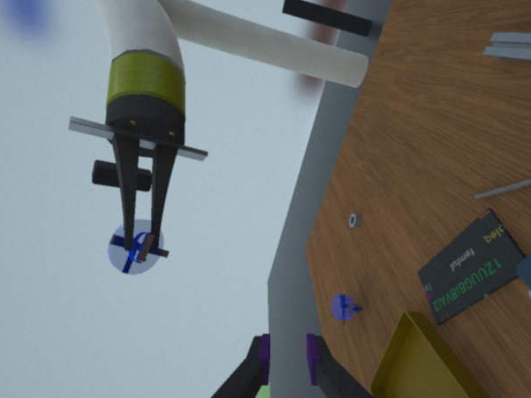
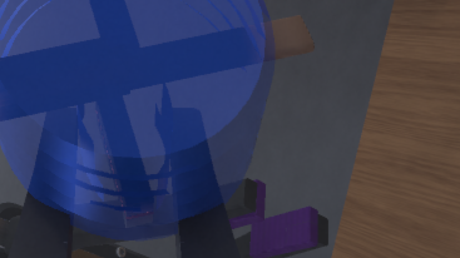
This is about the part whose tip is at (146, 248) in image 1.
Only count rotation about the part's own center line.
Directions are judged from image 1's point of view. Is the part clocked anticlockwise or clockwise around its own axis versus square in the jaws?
Clockwise
